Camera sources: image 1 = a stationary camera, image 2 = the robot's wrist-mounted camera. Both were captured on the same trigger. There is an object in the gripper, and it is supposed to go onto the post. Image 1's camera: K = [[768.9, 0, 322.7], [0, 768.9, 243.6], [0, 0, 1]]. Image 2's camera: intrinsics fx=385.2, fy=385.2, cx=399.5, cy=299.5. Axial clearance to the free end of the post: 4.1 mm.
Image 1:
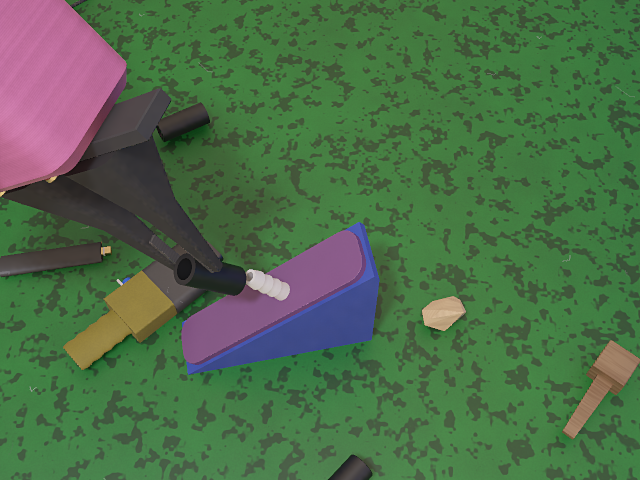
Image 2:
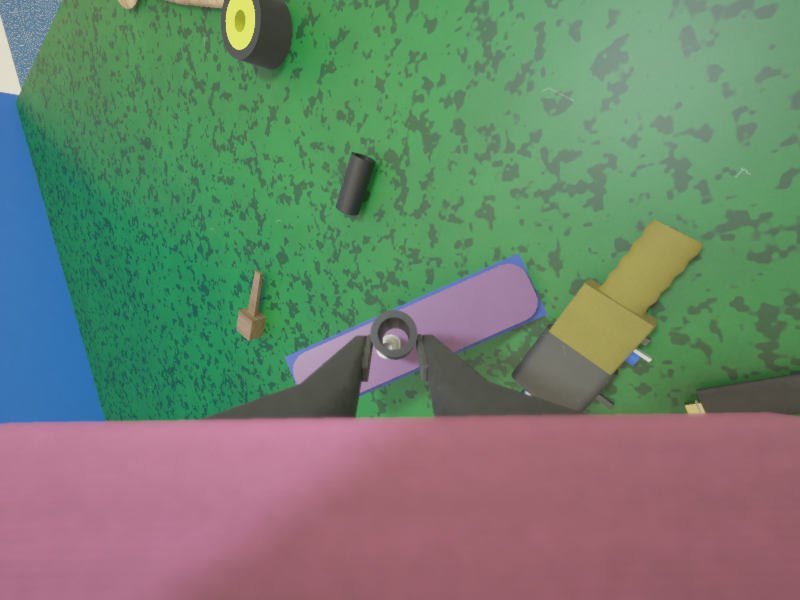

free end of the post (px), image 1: [249, 276]
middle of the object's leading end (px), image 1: [235, 280]
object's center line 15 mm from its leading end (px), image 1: [210, 275]
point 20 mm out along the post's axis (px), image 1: [218, 263]
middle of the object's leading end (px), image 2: [395, 341]
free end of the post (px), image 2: [386, 348]
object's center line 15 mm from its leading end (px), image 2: [394, 337]
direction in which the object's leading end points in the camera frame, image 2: [0.01, 0.18, 0.98]
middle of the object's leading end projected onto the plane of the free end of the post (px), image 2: [396, 340]
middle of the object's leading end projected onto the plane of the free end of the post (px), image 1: [242, 283]
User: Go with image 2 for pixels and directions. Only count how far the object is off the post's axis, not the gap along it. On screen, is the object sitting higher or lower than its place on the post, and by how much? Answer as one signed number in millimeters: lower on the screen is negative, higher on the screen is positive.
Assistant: +3 mm
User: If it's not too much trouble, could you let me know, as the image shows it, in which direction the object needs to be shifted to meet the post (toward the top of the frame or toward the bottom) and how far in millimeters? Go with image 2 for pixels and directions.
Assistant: Toward the bottom of the frame, 3 mm
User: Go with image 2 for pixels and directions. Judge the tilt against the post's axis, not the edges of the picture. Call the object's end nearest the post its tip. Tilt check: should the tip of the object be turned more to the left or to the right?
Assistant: right
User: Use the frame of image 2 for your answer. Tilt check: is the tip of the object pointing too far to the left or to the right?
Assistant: left
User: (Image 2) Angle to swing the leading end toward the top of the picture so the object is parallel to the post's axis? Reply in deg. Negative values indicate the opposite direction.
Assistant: 7
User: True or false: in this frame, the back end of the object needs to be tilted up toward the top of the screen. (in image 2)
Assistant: False
